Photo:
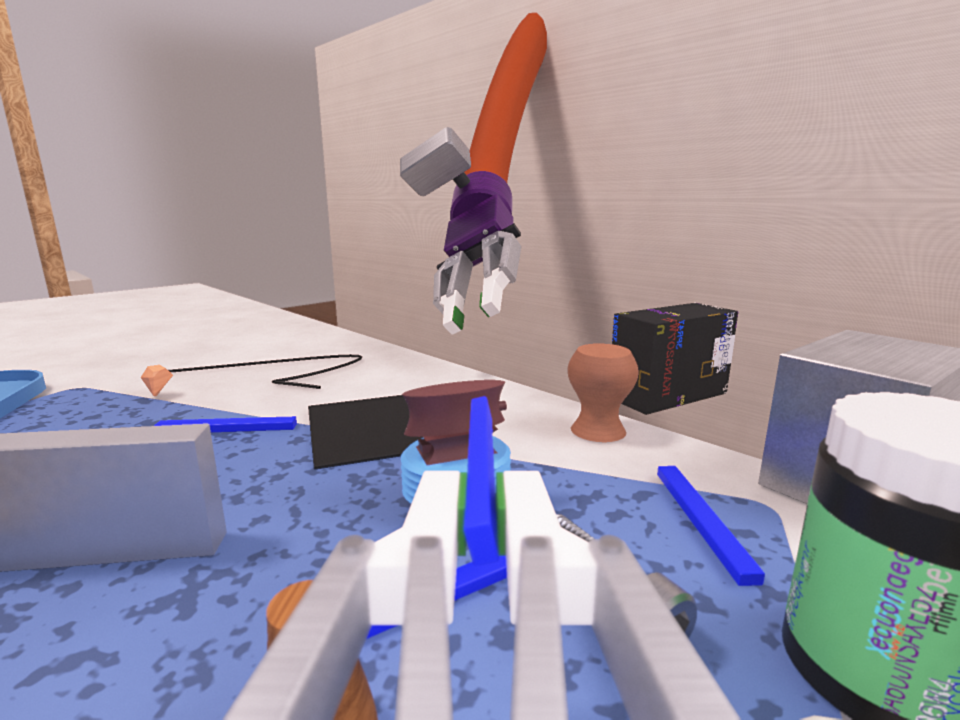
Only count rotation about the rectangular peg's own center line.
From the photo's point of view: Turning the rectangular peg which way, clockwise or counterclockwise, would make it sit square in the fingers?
Clockwise
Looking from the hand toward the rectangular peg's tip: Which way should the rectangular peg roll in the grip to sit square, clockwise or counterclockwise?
Clockwise
